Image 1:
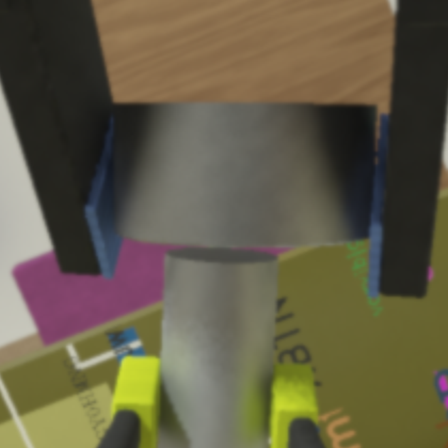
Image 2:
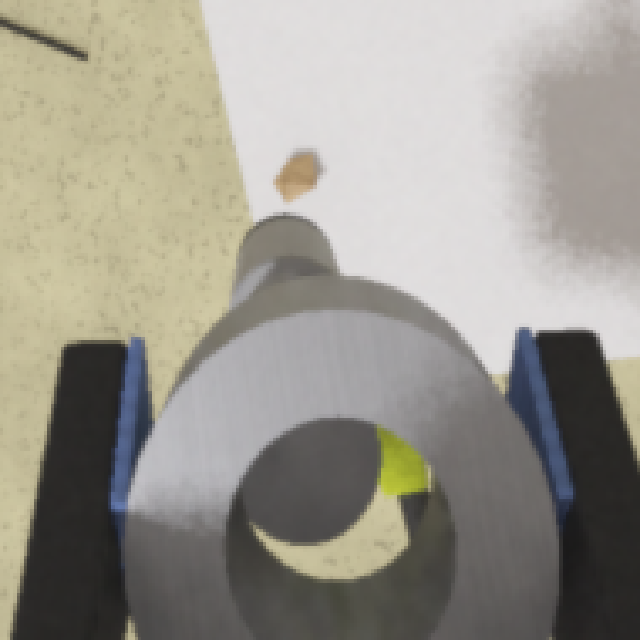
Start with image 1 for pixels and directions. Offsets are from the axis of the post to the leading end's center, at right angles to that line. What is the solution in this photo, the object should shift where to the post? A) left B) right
A

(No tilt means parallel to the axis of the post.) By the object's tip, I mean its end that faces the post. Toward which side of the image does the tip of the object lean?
Right
